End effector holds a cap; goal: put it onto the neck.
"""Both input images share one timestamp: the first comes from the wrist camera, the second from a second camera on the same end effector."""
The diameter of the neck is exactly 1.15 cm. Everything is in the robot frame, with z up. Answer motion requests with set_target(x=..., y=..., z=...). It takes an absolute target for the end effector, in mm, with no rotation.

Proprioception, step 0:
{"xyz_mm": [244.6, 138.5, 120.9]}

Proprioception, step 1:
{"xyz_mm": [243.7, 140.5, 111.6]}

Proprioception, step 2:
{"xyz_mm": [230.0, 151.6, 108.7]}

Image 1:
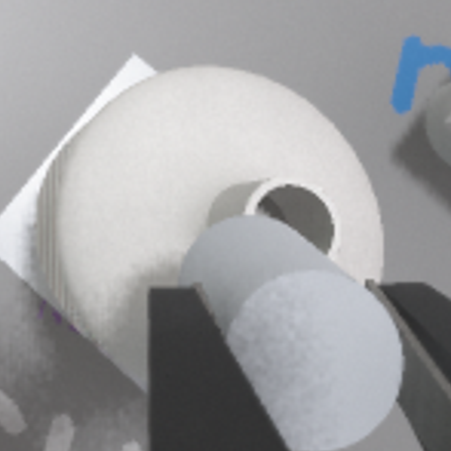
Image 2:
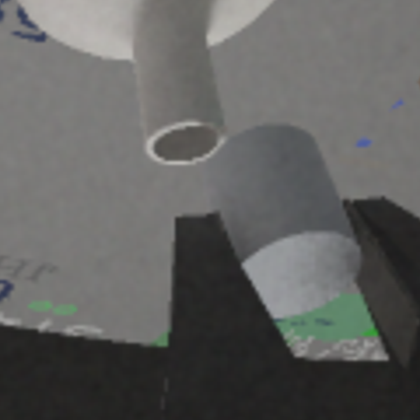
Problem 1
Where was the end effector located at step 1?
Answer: [243.7, 140.5, 111.6]
